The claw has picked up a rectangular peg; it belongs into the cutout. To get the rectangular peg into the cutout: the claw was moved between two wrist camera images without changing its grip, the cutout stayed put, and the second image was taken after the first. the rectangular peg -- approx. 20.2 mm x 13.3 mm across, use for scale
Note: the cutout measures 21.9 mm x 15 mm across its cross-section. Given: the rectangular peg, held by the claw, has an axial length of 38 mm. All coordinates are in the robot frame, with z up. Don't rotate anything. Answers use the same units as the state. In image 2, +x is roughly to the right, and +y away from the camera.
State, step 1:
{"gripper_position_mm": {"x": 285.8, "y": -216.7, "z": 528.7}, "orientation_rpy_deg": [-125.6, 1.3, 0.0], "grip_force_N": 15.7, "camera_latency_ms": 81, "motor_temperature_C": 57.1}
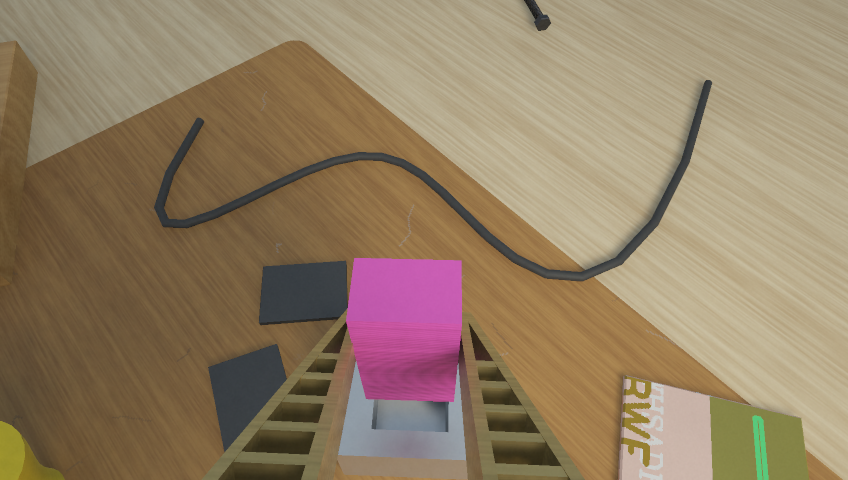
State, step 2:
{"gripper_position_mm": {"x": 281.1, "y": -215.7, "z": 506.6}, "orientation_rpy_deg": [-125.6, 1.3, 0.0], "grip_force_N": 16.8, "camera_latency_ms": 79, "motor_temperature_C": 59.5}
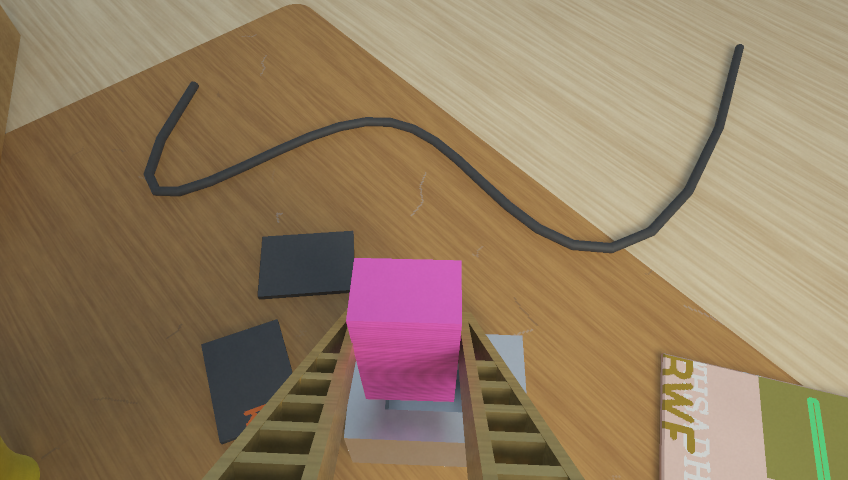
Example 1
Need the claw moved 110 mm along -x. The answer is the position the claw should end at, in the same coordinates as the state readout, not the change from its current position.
{"x": 171.1, "y": -215.7, "z": 506.6}

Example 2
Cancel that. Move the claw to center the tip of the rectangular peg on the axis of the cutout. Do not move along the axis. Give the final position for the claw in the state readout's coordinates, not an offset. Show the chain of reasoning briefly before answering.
Now at {"x": 281.1, "y": -215.7, "z": 506.6}
Move by {"x": 4.6, "y": 2.4, "z": 0.0}
x: 281.1 + 4.6 = 285.7
y: -215.7 + 2.4 = -213.3
z: 506.6 + 0.0 = 506.6
Final answer: {"x": 285.7, "y": -213.3, "z": 506.6}
